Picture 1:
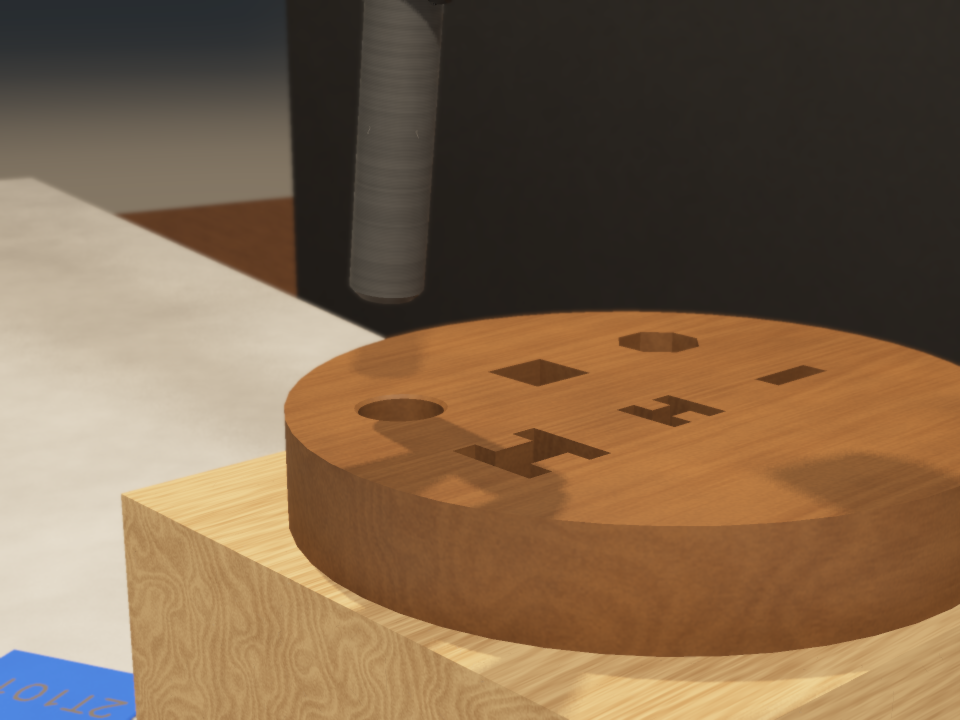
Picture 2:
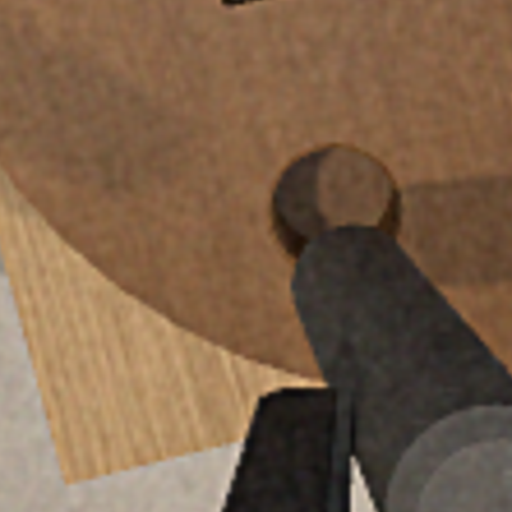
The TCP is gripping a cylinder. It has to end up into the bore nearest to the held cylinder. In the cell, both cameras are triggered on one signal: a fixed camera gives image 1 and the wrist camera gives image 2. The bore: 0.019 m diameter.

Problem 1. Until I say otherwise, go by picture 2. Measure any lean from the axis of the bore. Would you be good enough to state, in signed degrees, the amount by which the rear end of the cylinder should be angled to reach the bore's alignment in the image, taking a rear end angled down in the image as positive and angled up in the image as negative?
+2°
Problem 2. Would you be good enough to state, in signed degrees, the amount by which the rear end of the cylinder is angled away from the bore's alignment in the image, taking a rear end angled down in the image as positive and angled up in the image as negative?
-2°
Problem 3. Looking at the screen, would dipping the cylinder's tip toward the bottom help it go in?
No
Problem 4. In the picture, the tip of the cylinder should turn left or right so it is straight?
right
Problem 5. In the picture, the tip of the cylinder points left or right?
left
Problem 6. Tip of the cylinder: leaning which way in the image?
Left
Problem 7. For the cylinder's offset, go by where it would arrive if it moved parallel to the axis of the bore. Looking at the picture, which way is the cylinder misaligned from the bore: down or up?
Down
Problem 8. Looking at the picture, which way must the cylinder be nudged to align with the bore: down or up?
Up
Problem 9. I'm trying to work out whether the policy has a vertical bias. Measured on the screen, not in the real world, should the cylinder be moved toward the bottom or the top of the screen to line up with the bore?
Top
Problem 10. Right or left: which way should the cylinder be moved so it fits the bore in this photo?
left
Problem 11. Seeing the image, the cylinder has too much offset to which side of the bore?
The right
